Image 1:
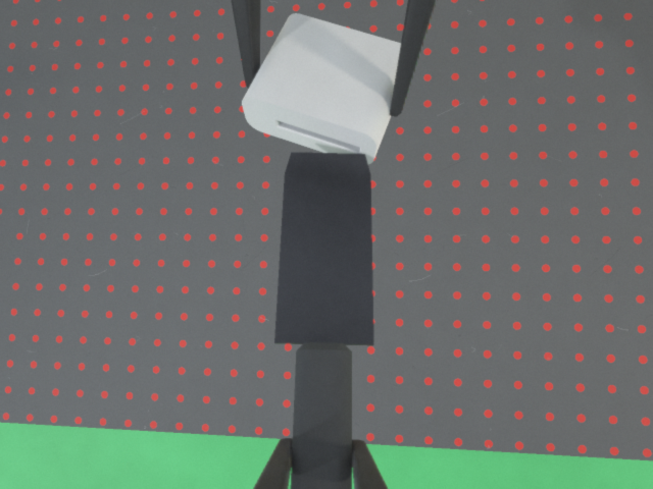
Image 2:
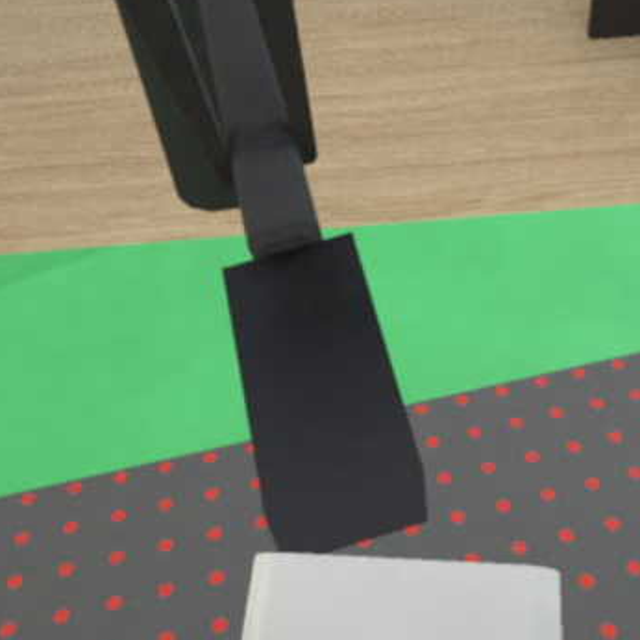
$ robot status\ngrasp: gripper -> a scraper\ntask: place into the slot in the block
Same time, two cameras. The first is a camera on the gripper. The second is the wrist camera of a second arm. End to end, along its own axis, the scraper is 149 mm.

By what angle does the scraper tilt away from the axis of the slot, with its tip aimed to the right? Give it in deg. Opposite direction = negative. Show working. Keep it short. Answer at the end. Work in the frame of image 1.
Tip at (328, 153)
50 mm back along its center line: (325, 308)
If it were straight, that would be at (265, 295)
The difference has a component of 58.7 px to the right
At about 3.54 px/mm, that's 58.7 / 3.54 = 16.6 mm
Its back end leans asin(16.6 / 50) = 19° that way, so its tip points to the left
Final answer: -19
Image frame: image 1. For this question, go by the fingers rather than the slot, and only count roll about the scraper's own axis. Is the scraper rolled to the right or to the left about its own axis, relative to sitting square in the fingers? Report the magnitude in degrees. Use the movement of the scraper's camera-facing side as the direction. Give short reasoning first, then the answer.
Across its tip, its midline runs from (292, 152) to (364, 154)
Square in the fingers, that would run from (292, 152) to (364, 154)
So it's rolled about 0°
Final answer: 0 deg
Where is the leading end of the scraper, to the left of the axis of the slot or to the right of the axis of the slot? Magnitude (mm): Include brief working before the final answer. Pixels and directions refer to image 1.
Tip at (328, 153), slot at (317, 137)
Gap along the axis ≈ 4.1 mm
Pushed straight in, it lands at (332, 143)
Its miss has a component of 16.0 px to the right
Scale that way ≈ 3.1 px/mm
Offset = 16.0 / 3.1 = 5.2 mm
Final answer: Right, 5.2 mm
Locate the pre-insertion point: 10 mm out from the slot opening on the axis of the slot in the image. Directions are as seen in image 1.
(306, 162)
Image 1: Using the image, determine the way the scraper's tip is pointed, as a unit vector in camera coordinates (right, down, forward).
[0.02, -0.94, 0.33]
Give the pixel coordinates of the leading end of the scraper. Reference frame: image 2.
(356, 542)
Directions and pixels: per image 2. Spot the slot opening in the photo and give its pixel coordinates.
(385, 570)
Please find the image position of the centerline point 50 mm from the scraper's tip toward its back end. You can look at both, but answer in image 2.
(297, 291)
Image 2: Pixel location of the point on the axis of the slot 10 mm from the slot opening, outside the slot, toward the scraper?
(390, 505)
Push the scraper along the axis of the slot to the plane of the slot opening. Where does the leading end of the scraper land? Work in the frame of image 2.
(354, 569)
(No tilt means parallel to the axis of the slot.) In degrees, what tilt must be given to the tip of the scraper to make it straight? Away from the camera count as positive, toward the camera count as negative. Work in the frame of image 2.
+5°
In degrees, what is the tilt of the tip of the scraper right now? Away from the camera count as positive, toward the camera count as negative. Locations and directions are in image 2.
-5°
